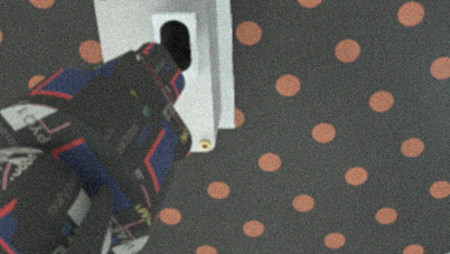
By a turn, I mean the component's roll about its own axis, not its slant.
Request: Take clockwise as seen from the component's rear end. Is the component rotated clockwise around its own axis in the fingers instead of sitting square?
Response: no
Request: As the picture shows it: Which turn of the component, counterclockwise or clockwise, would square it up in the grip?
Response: clockwise
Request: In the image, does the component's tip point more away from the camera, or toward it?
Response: away
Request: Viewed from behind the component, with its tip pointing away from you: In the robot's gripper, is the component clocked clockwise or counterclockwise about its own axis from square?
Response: counterclockwise
